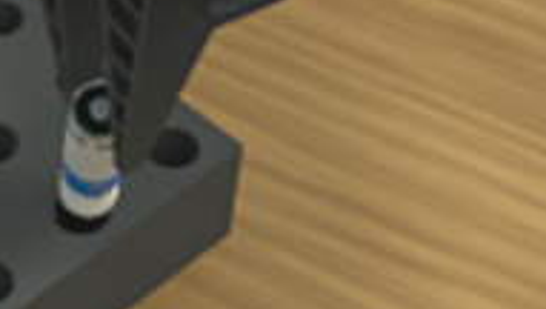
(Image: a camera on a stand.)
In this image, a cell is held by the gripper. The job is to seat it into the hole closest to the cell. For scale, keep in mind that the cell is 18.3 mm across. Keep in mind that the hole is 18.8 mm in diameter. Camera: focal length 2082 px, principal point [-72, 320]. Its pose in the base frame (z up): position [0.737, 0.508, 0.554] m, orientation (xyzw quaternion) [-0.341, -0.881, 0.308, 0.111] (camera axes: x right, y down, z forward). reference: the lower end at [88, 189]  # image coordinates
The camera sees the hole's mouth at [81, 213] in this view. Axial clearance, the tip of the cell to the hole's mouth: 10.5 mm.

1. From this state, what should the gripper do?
Swing the cell's top 21 deg away from the camera, pivoting on its lower end. Move the cell 1.8 mm left and 1.2 mm towards the camera. Then slide it straight in.
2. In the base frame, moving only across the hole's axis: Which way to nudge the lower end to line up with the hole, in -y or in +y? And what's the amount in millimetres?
-y, 0.5 mm
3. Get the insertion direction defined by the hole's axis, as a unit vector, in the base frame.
[0.00, 0.00, -1.00]
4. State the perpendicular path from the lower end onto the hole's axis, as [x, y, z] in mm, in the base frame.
[2.1, -0.5, 0.0]
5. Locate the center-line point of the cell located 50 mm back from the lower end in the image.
[98, 129]
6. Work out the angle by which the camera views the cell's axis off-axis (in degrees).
21 deg
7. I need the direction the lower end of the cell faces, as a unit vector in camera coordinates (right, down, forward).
[0.01, 0.29, 0.96]
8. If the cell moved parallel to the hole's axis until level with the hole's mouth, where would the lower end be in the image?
[86, 210]
